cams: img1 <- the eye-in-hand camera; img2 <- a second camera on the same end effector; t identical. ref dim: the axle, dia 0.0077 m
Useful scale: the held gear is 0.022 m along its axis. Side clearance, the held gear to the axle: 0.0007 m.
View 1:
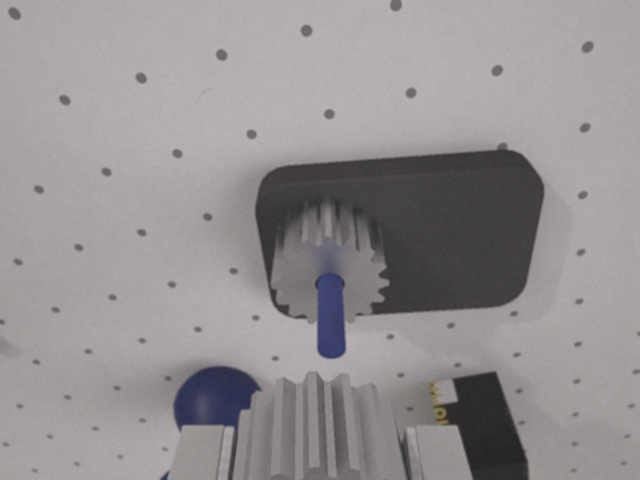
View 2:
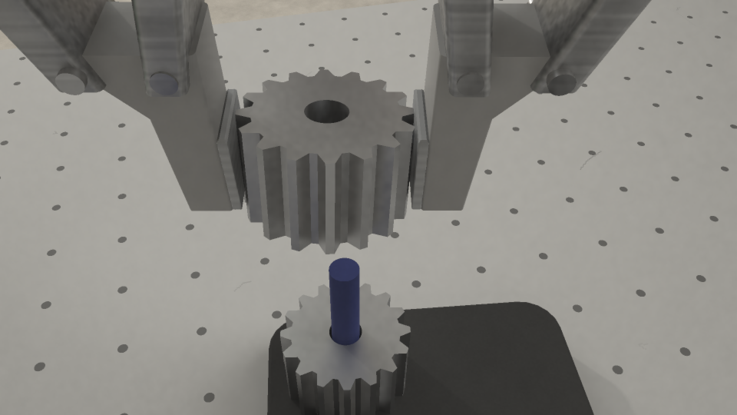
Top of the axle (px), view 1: x=331, y=349
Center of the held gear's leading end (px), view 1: x=318, y=428
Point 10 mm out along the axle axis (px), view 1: x=332, y=379
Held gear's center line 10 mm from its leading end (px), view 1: x=319, y=467
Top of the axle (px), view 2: x=344, y=269
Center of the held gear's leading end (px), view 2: x=326, y=198
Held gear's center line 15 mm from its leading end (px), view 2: x=326, y=141
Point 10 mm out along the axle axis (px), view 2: x=343, y=241
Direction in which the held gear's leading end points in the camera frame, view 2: [-0.04, 0.77, 0.63]
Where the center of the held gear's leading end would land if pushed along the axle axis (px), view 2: x=330, y=268
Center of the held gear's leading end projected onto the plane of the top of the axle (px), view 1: x=318, y=348
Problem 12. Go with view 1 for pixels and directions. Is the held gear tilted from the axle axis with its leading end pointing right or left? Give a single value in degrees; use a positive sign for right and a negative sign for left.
-2
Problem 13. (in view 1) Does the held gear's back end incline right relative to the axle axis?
Yes
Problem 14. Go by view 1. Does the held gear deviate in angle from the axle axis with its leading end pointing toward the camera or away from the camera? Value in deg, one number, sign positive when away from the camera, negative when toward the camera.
4
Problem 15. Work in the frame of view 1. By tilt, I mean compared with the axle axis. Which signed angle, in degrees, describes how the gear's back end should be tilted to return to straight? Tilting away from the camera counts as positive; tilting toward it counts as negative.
+4°
